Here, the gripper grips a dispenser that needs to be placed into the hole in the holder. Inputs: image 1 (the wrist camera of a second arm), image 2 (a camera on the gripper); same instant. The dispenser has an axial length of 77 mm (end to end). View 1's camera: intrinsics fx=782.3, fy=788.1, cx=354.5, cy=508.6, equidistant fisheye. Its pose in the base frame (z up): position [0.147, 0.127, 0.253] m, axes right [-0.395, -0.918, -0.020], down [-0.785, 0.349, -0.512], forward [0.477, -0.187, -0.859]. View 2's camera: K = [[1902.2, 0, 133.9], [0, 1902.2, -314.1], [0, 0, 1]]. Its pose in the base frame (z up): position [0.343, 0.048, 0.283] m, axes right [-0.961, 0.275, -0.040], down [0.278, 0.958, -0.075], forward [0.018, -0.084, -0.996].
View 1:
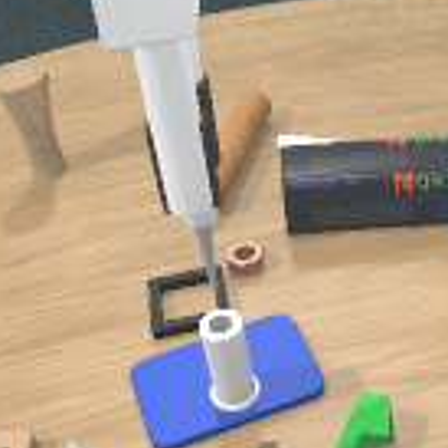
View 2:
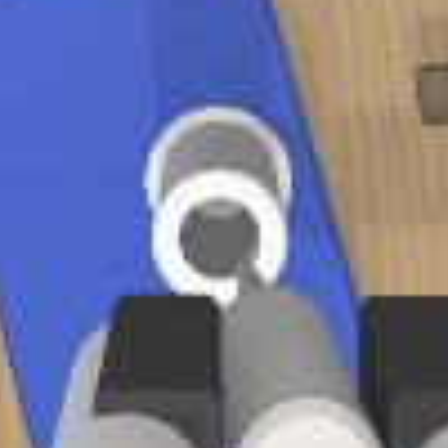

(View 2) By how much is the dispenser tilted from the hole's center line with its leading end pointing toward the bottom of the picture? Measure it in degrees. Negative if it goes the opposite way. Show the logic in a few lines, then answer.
Leading end at [243, 261]
50 mm back along its center line: [280, 381]
If it were straight, that would be at [253, 390]
The difference has a component of 9.2 px toward the top of the picture
At about 11.69 px/mm, that's 9.2 / 11.69 = 0.8 mm
Its tail end leans asin(0.8 / 50) = 1° that way, so its leading end points toward the bottom of the picture
=> 1
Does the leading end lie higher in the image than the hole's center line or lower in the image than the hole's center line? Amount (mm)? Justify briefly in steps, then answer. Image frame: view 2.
Leading end at [243, 261], hole at [219, 238]
Gap along the axis ≈ 16.1 mm
Pushed straight in, it lands at [241, 231]
Its miss has a component of 7.3 px toward the top of the picture
Scale that way ≈ 8.33 px/mm
Offset = 7.3 / 8.33 = 0.9 mm
=> 0.9 mm higher
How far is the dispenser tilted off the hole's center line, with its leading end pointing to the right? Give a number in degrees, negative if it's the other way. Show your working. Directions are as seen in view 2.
Leading end at [243, 261]
50 mm back along its center line: [280, 381]
If it were straight, that would be at [253, 390]
The difference has a component of 27.6 px to the right
At about 11.43 px/mm, that's 27.6 / 11.43 = 2.4 mm
Its tail end leans asin(2.4 / 50) = 3° that way, so its leading end points to the left
=> -3
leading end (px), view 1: [216, 297]
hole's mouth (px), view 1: [220, 323]
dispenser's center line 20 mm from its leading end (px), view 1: [208, 256]
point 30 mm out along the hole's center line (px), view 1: [207, 263]
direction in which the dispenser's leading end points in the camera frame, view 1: [0.00, 0.47, 0.88]
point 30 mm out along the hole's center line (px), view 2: [221, 298]
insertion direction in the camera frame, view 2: [0.04, 0.08, 1.00]
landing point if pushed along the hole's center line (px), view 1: [223, 328]
